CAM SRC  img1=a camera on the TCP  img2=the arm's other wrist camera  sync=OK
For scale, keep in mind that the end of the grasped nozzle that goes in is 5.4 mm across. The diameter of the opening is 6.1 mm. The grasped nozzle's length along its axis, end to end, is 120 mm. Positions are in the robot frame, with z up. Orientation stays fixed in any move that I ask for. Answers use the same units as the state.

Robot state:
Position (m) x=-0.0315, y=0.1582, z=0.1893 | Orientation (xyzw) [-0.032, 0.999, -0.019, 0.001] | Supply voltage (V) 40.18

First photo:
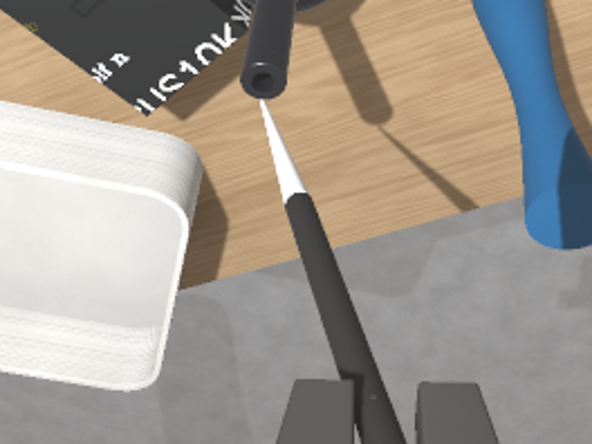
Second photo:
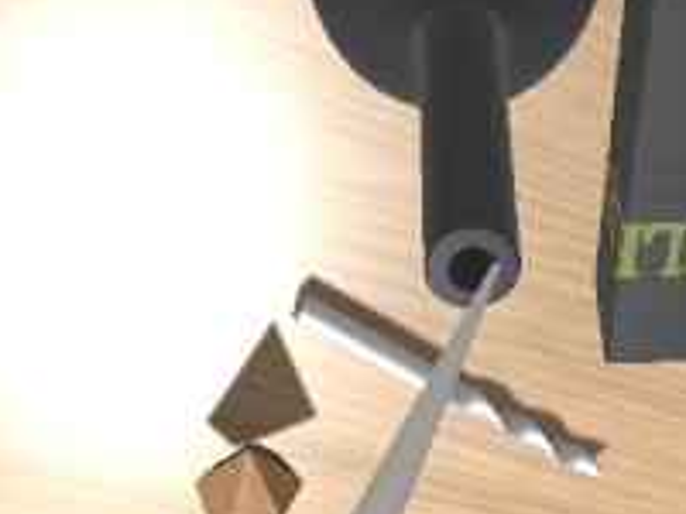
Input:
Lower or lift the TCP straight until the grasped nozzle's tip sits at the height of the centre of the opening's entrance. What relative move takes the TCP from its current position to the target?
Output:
x=0.0000, y=0.0000, z=-0.0030
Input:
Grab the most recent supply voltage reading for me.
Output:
40.18 V
